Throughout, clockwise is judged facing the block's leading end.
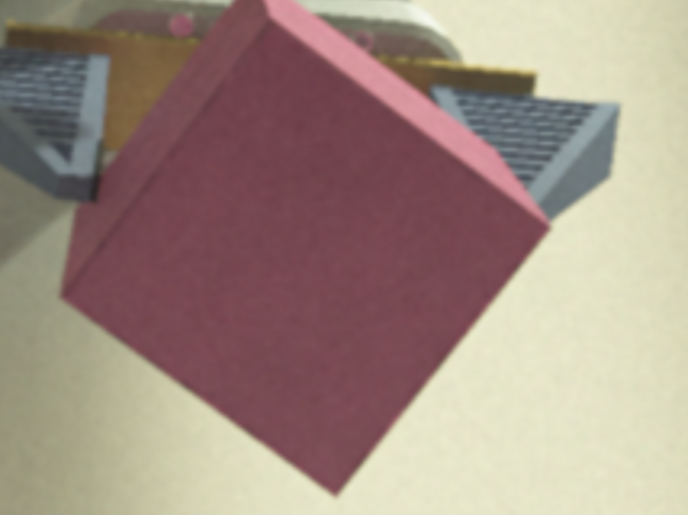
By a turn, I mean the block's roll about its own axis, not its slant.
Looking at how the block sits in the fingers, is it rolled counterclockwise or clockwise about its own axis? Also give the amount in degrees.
31 degrees clockwise
